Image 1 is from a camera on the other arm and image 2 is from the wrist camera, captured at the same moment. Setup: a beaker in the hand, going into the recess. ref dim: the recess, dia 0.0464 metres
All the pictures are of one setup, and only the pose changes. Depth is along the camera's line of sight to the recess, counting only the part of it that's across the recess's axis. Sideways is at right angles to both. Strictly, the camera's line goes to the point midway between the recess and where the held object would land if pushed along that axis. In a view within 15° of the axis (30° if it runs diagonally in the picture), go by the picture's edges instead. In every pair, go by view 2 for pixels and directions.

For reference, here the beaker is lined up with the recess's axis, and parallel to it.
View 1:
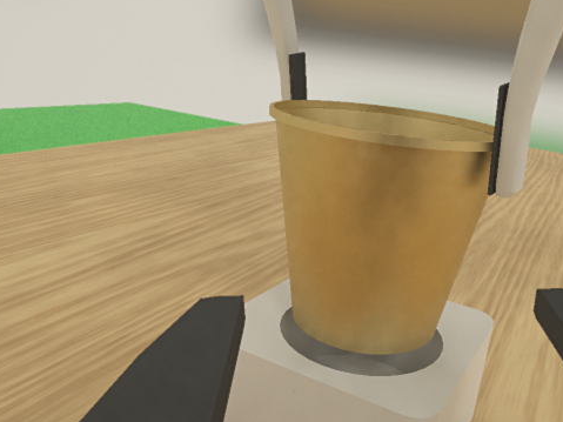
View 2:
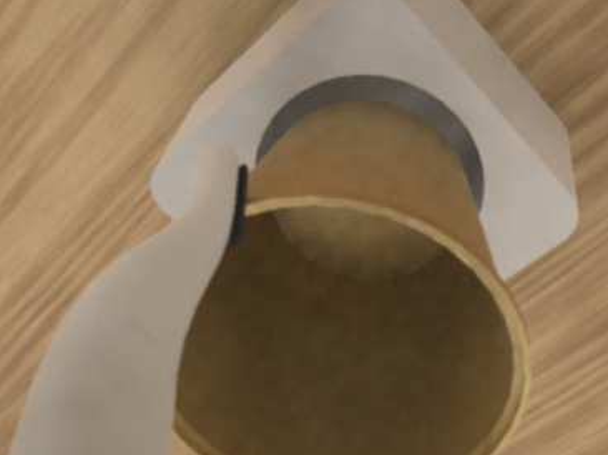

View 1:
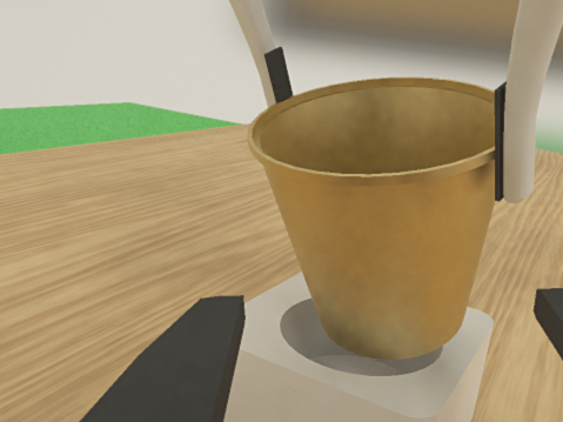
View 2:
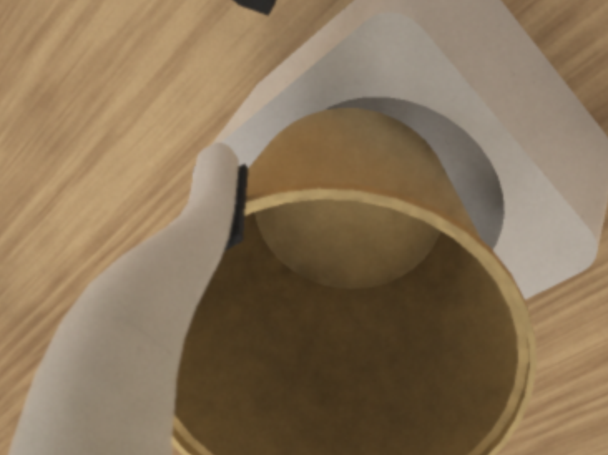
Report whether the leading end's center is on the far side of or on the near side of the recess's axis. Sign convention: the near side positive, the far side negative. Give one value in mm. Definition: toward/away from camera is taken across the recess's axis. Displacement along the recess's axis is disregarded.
0.3

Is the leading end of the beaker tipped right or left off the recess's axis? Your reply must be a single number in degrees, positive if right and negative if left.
-11

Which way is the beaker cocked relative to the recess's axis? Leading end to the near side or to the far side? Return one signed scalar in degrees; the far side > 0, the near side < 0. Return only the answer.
14
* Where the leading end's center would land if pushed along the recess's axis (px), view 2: (361, 182)
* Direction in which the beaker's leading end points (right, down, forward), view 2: [0.03, -0.60, 0.80]

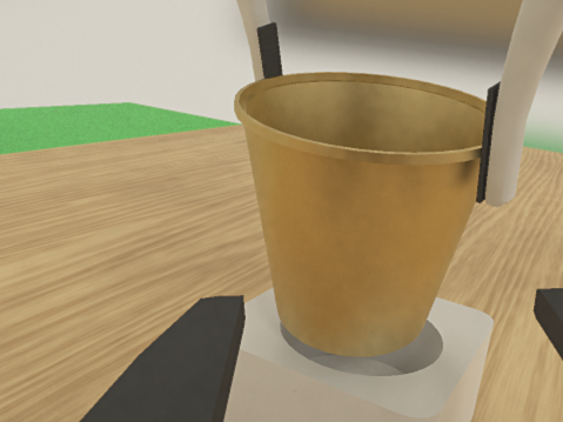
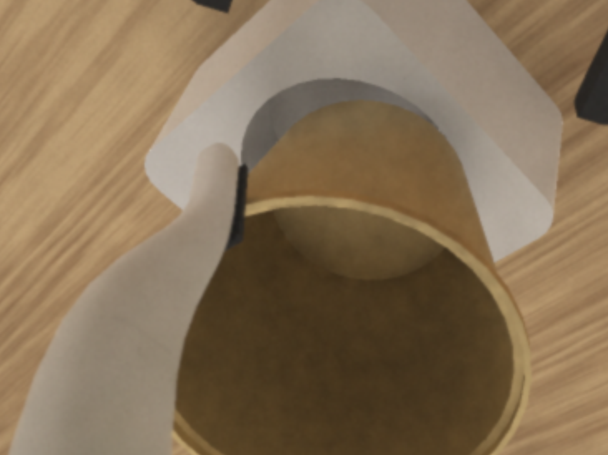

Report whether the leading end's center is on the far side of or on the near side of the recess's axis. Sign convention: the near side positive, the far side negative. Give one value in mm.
4.5

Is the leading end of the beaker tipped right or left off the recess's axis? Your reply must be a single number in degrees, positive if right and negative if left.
-3

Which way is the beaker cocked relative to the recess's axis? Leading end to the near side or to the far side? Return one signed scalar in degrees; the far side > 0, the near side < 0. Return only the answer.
10
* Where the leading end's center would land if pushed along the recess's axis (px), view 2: (374, 169)
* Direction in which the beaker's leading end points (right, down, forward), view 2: [0.10, -0.63, 0.77]

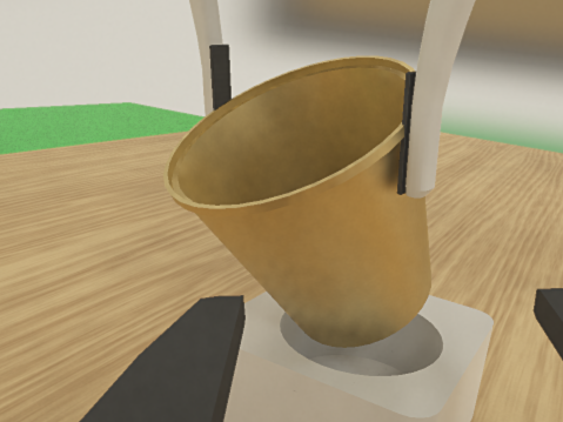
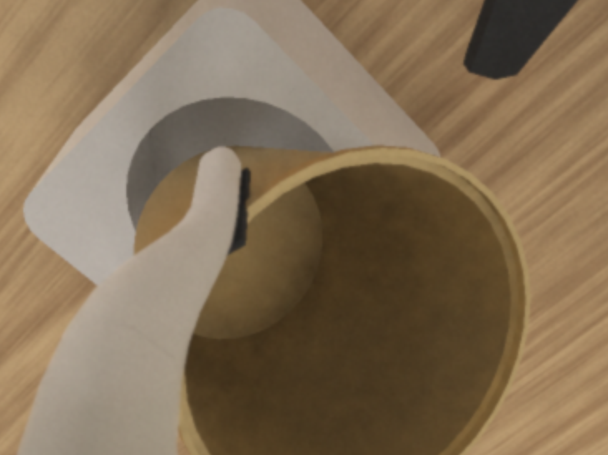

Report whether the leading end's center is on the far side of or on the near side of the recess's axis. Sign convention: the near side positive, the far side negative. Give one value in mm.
-3.2

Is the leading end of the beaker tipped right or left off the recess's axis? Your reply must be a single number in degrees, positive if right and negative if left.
-25

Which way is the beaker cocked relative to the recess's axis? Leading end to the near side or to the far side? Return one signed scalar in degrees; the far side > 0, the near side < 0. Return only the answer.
21
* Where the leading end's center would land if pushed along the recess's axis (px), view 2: (241, 222)
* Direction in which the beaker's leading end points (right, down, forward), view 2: [-0.48, -0.38, 0.79]
